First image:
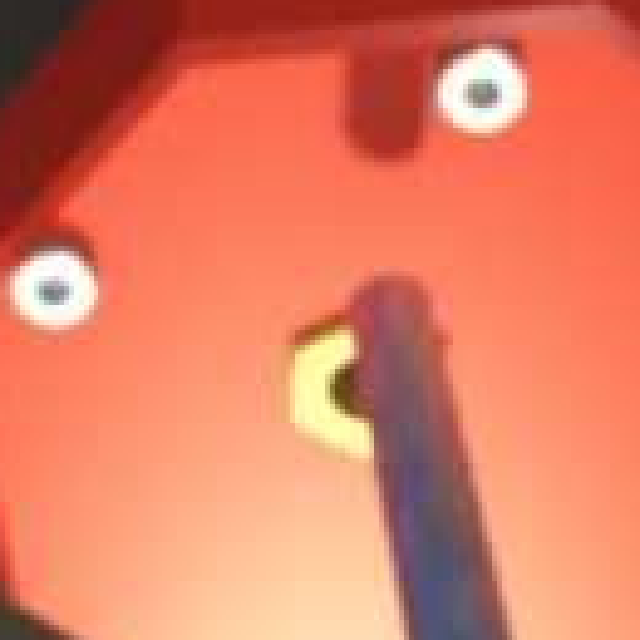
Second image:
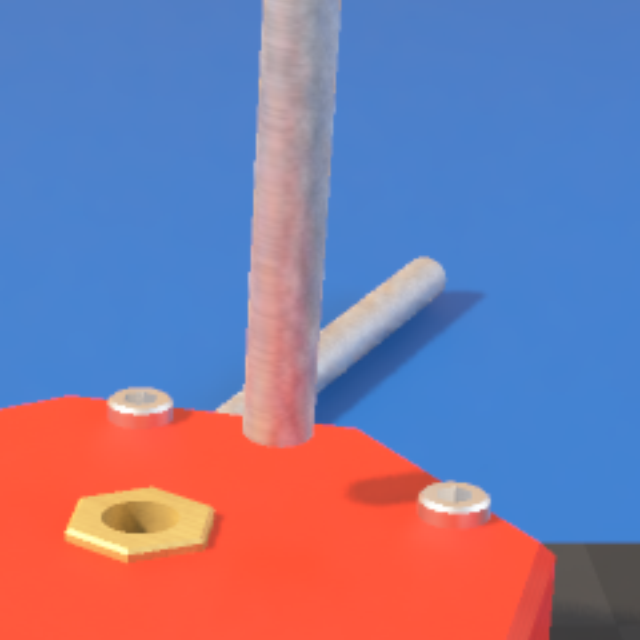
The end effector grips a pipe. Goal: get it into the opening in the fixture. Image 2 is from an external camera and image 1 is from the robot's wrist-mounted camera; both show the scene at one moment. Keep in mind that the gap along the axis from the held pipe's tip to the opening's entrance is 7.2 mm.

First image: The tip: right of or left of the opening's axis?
Right

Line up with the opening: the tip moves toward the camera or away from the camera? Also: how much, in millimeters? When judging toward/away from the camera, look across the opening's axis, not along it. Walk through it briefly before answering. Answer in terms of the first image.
The first image: tip at (389, 308), opening at (370, 389)
The second image: tip at (277, 430), opening at (140, 517)
Let g be the gap along the axis, d the offset away from the first image's camera, and s the offset to the right in the first image
s ≈ 2.0 mm
In the first image it looks -6.1 mm out along the axis: 0.63 g + 0.78 d - 0.01 s = -6.1
In the second image it looks 8.3 mm out along the axis: 0.91 g - 0.19 d - 0.37 s = 8.3
Solving: g = 7.1 mm, d = -13.5 mm
So: Away, 13.5 mm

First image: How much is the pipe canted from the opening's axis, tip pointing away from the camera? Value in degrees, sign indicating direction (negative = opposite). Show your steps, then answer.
Tip at (389, 308)
30 mm back along its center line: (450, 598)
If it were straight, that would be at (409, 593)
The difference has a component of 8.8 px away from the camera
At about 11.73 px/mm, that's 8.8 / 11.73 = 0.8 mm
Its rear end leans asin(0.8 / 30) = 2° that way, so its tip points toward the camera
So: -2

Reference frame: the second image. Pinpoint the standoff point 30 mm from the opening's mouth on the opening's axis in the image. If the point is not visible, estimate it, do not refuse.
(142, 213)

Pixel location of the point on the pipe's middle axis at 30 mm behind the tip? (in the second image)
(294, 132)

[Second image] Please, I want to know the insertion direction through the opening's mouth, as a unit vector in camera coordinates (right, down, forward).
[0.00, 0.91, 0.42]

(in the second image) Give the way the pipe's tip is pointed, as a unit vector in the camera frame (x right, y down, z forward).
[-0.01, 0.86, 0.50]

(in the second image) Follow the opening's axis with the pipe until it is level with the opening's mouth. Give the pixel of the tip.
(275, 499)

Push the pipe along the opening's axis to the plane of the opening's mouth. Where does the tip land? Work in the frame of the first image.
(385, 254)
